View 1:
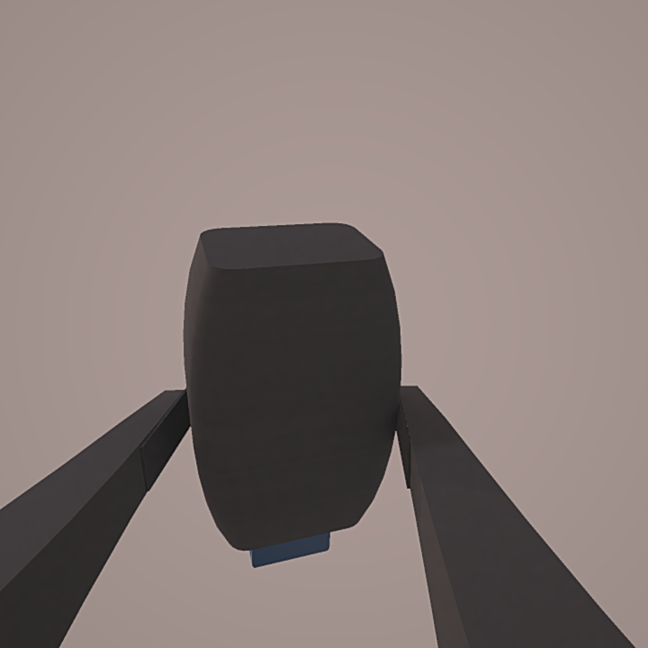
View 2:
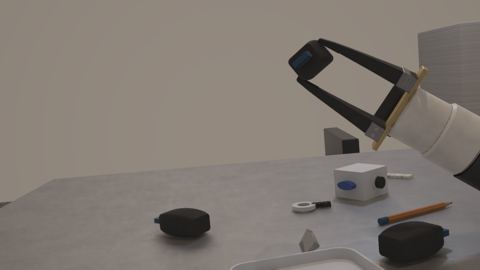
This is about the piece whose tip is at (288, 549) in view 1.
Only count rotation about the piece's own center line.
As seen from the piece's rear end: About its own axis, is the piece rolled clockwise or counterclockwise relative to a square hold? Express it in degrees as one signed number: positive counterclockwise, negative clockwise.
19
